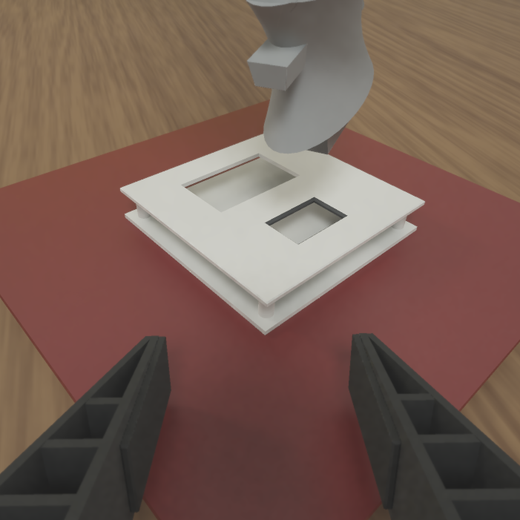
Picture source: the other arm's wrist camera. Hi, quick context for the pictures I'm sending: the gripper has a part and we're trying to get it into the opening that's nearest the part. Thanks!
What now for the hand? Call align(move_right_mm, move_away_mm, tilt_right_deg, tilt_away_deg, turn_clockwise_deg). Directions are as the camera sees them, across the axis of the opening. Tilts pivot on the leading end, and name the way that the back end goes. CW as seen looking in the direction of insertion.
align(-1.4, -9.7, 8, 12, 19)
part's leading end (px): (322, 129)
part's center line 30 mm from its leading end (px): (318, 37)
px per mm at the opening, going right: 2.9
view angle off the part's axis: 54°
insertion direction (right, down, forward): [-0.03, 0.76, 0.65]
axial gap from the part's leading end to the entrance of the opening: 29 mm
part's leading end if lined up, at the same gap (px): (316, 142)
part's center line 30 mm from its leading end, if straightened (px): (334, 29)
